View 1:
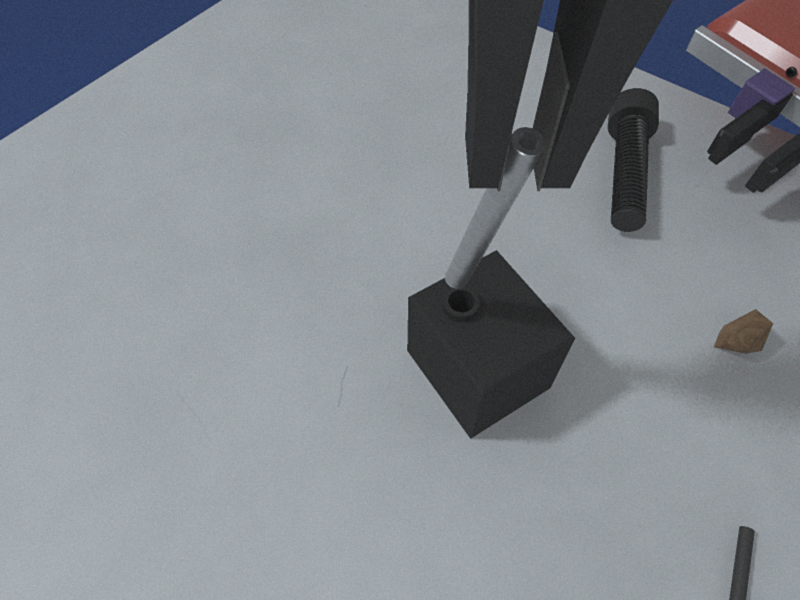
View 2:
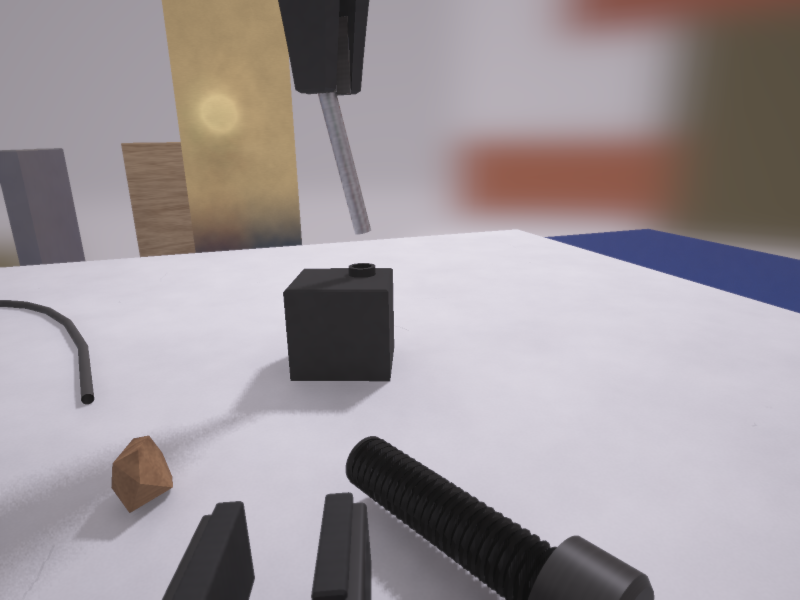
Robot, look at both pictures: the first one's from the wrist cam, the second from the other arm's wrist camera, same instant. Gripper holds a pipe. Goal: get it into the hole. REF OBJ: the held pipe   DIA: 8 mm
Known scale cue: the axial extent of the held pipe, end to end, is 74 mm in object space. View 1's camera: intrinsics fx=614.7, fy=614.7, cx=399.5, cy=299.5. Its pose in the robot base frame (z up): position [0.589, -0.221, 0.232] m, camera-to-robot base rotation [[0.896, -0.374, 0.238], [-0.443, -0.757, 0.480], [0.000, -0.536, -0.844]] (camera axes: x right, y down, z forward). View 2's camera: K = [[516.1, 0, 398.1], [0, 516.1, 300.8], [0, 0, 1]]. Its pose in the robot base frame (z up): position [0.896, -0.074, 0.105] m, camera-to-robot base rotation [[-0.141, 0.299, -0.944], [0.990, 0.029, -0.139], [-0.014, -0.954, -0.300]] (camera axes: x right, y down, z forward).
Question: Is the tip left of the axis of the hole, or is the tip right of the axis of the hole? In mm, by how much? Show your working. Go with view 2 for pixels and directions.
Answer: Tip at (363, 232), hole at (361, 266)
Gap along the axis ≈ 15.8 mm
Pushed straight in, it lands at (364, 264)
Its miss has a component of 2.4 px right
Scale that way ≈ 2.08 px/mm
Offset = 2.4 / 2.08 = 1.2 mm
Answer: Right, 1.2 mm
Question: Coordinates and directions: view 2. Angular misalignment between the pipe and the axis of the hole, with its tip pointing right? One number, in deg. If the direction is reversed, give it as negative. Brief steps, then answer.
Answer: Tip at (363, 232)
50 mm back along its center line: (335, 123)
If it were straight, that would be at (359, 120)
The difference has a component of 24.4 px left
At about 2.25 px/mm, that's 24.4 / 2.25 = 10.8 mm
Its top leans asin(10.8 / 50) = 12° that way, so its tip points right
Answer: 12
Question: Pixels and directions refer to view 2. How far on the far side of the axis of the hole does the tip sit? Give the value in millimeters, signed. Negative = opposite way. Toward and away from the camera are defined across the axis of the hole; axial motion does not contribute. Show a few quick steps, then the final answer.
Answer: View 2: tip at (363, 232), hole at (361, 266)
View 1: tip at (456, 277), hole at (461, 300)
Let g be the gap along the axis, d the offset away from view 2's camera, and s the offset to the right in view 2
s ≈ 1.2 mm
In view 2 it looks 16.0 mm out along the axis: 0.97 g + 0.23 d = 16.0
In view 1 it looks 7.4 mm out along the axis: 0.54 g - 0.64 d + 0.55 s = 7.4
Solving: g = 15.8 mm, d = 2.8 mm
Answer: 2.8
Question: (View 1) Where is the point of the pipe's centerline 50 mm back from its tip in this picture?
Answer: (498, 198)
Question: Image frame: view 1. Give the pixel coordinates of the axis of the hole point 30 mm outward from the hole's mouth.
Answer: (469, 249)
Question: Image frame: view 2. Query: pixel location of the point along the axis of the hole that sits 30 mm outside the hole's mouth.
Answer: (359, 202)
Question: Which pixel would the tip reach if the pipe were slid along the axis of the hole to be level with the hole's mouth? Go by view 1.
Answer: (453, 303)
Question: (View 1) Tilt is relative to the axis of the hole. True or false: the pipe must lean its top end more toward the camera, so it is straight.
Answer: False
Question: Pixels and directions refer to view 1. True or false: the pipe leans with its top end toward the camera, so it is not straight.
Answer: True
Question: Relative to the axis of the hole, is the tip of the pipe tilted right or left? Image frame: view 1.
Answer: Left
